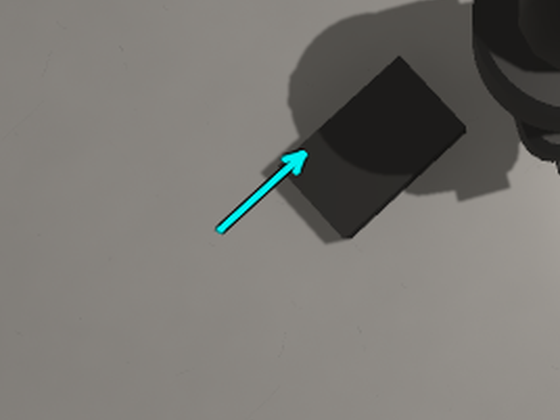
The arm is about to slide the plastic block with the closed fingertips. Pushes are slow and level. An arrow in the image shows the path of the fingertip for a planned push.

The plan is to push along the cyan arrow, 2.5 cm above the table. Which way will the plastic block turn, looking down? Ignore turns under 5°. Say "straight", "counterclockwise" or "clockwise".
clockwise
